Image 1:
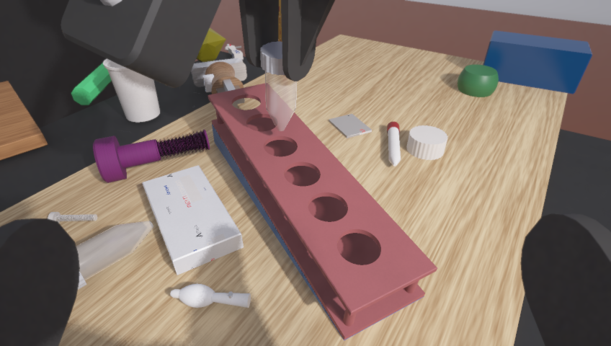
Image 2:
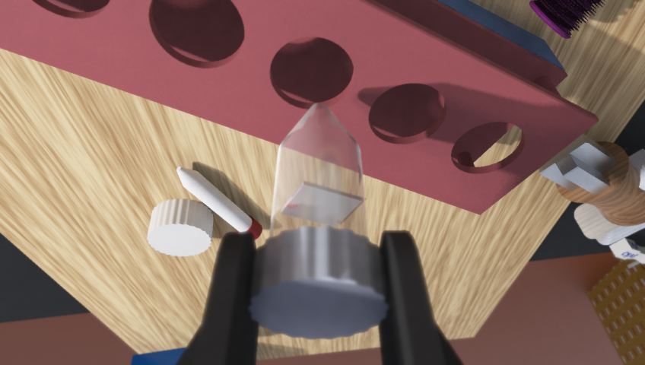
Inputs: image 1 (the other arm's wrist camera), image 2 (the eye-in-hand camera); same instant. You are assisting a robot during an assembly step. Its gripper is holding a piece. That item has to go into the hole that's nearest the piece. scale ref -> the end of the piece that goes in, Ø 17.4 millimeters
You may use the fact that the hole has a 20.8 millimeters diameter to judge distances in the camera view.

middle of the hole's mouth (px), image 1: (280, 145)
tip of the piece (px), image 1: (280, 129)
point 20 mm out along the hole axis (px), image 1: (280, 118)
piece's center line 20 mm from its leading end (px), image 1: (281, 100)
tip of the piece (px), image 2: (319, 110)
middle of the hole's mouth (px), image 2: (312, 75)
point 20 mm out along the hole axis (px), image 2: (311, 129)
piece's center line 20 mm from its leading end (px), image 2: (319, 172)
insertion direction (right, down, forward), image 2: [-0.01, -0.74, 0.67]
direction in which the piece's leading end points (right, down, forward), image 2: [0.00, -0.74, 0.67]
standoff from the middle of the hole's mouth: 10.5 mm
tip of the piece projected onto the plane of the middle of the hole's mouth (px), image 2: (319, 84)
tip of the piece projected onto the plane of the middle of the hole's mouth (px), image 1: (280, 143)
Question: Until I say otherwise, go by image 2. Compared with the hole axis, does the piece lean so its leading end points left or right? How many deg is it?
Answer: 0 deg
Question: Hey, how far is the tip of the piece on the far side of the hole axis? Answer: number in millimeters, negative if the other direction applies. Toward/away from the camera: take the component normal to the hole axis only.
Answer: +2.4
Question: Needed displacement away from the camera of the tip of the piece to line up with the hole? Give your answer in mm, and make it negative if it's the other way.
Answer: -2.4
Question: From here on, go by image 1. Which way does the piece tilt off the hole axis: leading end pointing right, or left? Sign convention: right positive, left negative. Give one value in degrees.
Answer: 0
